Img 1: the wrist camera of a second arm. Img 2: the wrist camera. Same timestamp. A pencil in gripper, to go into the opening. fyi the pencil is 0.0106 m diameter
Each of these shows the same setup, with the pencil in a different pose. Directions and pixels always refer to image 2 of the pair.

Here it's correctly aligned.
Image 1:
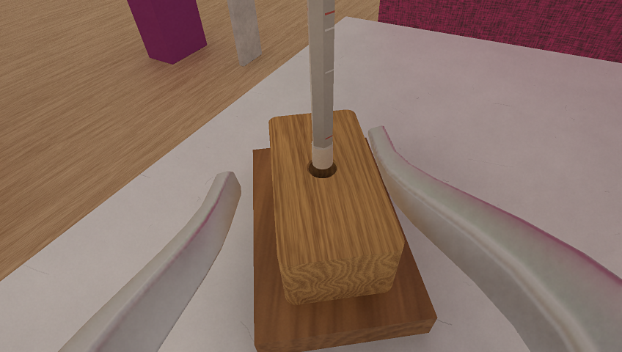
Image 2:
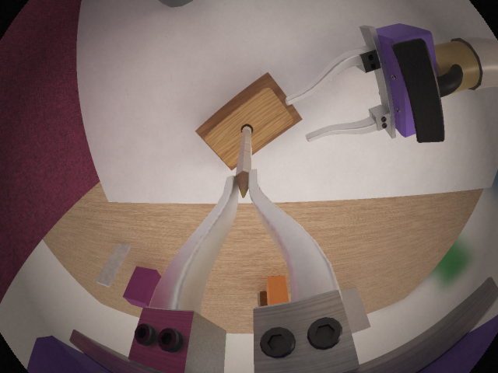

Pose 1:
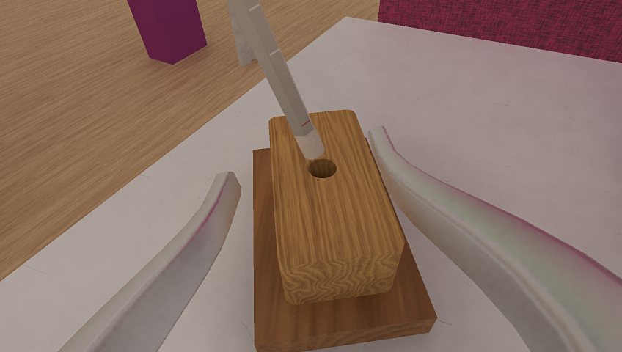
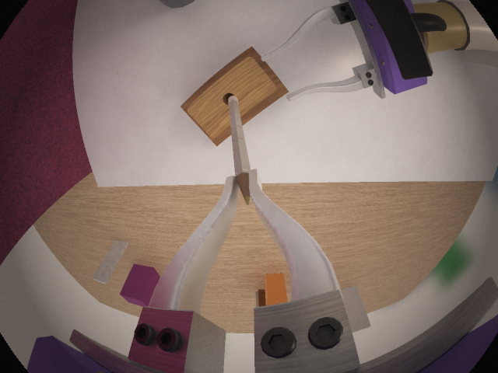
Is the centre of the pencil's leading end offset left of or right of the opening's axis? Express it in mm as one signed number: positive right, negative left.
+6.1

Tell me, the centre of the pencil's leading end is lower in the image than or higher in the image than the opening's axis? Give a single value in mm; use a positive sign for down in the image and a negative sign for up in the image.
+0.7

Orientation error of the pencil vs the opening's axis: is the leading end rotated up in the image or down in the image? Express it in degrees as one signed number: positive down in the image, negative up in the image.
-17
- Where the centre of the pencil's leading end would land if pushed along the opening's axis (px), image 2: (233, 99)
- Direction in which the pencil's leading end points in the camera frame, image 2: [-0.12, -0.73, 0.67]

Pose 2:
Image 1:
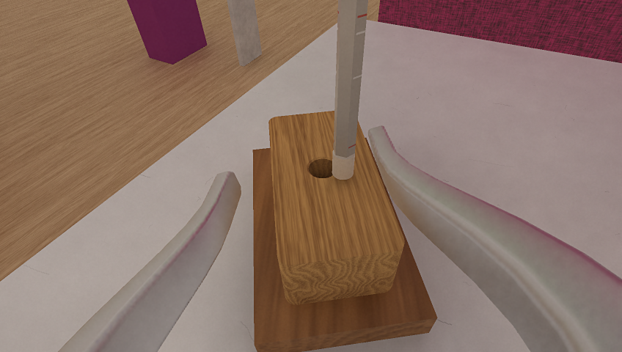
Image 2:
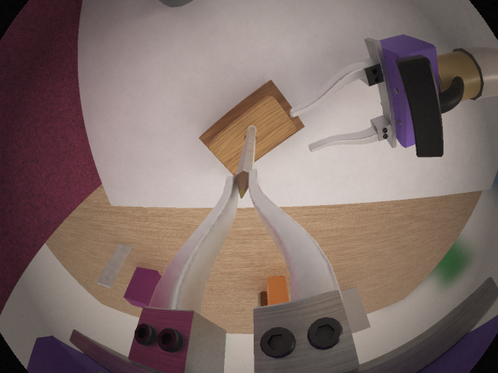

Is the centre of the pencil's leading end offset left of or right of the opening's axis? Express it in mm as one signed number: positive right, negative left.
+2.0

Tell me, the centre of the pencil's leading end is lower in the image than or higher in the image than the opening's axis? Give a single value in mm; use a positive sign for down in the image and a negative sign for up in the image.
-12.7

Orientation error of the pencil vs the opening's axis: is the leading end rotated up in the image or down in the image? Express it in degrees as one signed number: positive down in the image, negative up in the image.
-1
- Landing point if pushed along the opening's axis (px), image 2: (252, 128)
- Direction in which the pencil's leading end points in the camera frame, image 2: [0.05, -0.51, 0.86]

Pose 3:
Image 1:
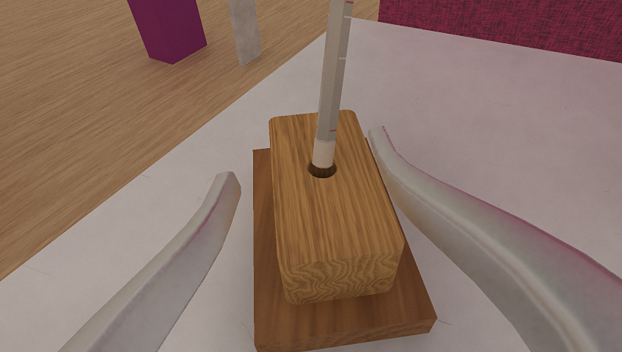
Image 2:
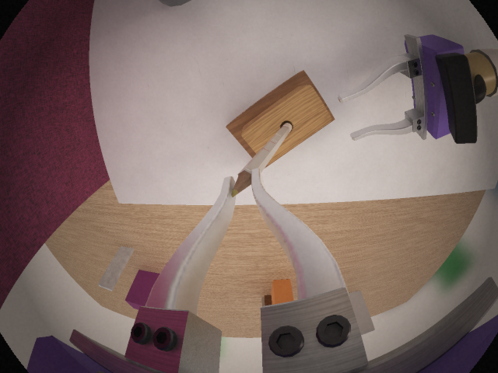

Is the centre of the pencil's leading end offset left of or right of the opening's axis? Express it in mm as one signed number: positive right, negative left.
+0.8

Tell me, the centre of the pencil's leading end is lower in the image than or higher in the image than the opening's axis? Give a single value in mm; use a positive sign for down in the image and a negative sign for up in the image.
-0.2

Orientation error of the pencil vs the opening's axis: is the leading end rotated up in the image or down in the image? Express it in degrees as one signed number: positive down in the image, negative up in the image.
-4
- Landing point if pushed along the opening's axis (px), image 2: (287, 126)
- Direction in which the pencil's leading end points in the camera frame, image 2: [0.37, -0.51, 0.78]

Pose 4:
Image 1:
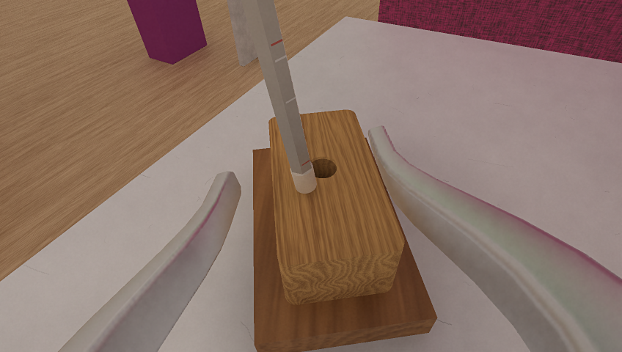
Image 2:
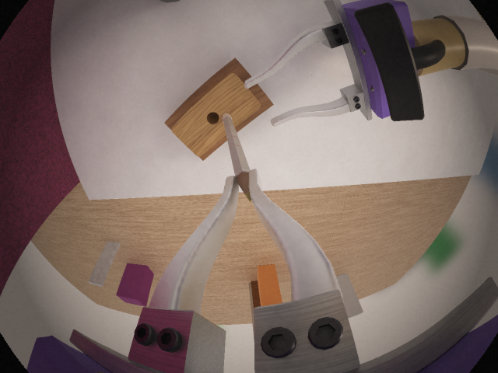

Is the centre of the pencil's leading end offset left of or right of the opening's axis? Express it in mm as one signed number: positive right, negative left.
+16.6

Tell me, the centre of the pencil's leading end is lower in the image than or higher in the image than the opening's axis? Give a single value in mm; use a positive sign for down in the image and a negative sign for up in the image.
-0.3

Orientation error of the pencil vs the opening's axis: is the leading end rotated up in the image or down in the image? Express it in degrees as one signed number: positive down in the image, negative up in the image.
-5
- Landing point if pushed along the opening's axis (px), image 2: (226, 117)
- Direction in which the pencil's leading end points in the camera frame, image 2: [-0.19, -0.60, 0.77]
